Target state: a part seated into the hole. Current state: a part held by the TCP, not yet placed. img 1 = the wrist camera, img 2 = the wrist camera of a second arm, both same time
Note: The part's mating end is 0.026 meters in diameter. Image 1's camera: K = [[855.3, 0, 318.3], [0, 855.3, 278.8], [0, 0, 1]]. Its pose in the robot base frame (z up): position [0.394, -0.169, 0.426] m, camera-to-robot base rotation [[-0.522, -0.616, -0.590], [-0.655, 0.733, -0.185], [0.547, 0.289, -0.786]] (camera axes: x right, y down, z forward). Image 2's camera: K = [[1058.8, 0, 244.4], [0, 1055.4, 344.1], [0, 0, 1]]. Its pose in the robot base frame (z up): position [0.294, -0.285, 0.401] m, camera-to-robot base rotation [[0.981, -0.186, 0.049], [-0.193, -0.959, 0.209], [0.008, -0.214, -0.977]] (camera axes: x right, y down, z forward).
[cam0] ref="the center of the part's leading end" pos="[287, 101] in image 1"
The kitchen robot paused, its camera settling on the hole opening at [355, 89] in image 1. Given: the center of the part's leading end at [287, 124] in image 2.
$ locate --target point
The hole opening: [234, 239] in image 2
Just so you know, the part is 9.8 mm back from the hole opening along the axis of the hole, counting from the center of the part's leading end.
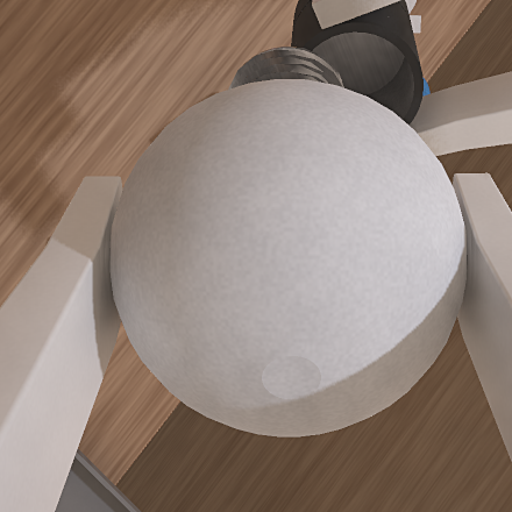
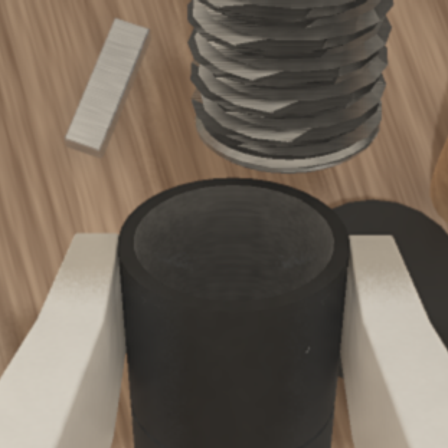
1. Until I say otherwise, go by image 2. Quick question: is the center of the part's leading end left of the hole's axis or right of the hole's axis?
Right

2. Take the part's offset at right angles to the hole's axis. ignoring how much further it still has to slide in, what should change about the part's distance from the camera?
make it closer

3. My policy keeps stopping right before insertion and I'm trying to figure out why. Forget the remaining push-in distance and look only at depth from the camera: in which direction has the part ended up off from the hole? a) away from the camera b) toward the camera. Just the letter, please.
a

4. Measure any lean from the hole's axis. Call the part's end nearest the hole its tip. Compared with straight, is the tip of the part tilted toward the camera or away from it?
The tip is tilted 2° away from the camera.

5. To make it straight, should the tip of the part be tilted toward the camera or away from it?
The tip should be tilted 2° toward the camera.
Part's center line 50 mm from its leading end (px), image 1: [289, 228]
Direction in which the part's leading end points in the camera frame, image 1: [-0.04, -0.59, 0.80]
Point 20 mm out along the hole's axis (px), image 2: [234, 102]
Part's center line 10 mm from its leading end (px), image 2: [288, 57]
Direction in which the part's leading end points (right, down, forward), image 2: [0.01, 0.73, 0.68]
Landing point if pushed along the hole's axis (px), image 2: [284, 186]
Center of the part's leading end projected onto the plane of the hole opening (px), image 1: [289, 83]
